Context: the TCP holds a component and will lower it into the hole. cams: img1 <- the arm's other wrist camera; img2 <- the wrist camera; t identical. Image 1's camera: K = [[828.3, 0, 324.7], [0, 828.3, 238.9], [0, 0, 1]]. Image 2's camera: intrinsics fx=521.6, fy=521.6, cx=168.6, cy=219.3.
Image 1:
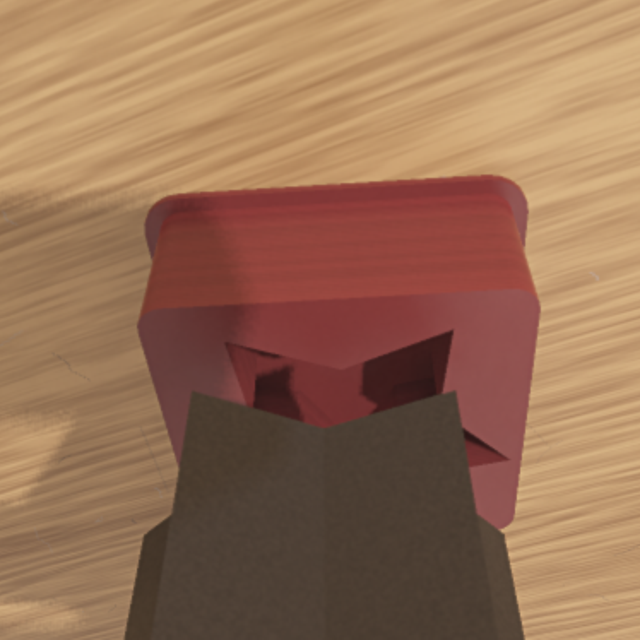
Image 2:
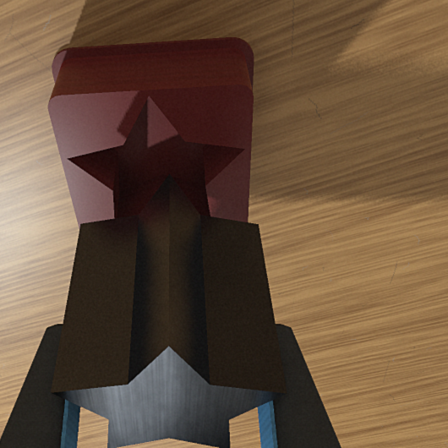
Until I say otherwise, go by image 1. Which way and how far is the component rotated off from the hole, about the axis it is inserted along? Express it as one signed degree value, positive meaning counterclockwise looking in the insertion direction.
-4°
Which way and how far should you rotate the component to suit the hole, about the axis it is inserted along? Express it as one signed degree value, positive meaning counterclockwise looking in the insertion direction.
+4°
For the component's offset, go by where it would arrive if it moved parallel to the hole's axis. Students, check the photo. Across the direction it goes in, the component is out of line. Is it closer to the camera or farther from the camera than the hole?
Closer
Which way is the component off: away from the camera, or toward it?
toward
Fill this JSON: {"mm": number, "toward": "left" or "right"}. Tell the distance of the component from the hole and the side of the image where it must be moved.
{"mm": 3, "toward": "right"}
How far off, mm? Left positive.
3 mm
